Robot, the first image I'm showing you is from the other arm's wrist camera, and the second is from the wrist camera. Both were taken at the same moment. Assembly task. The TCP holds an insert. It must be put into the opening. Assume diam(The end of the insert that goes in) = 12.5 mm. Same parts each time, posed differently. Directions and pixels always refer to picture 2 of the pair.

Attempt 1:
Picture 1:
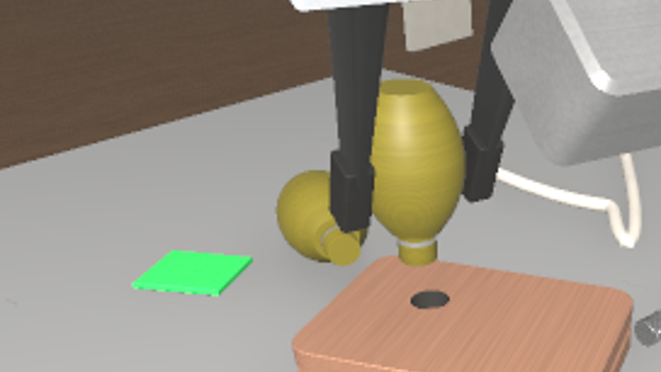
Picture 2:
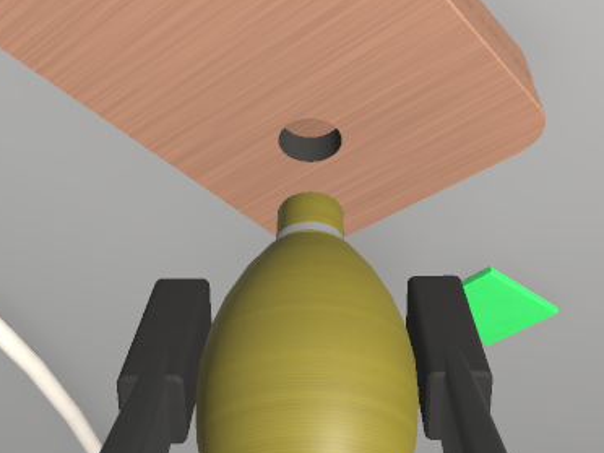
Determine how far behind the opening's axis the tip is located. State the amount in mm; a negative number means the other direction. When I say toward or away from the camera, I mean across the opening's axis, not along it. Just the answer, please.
5.4

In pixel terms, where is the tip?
x=310, y=211

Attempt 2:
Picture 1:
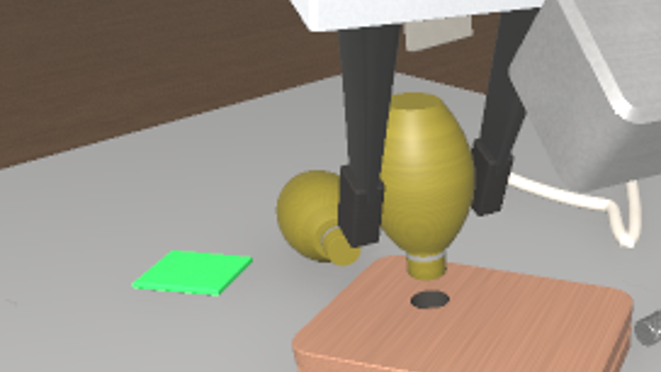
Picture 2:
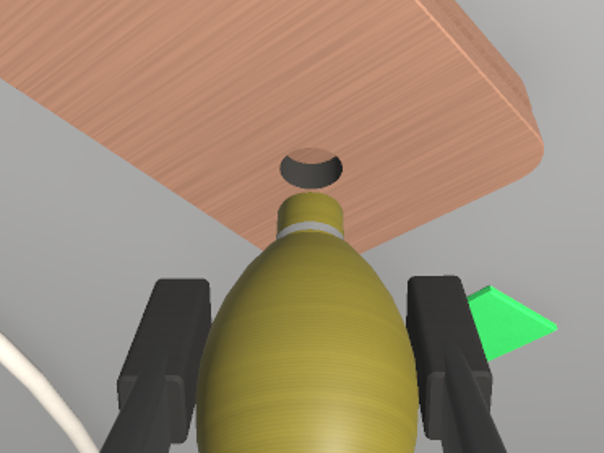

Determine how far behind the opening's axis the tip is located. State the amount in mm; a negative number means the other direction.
0.0

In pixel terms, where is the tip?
x=310, y=211
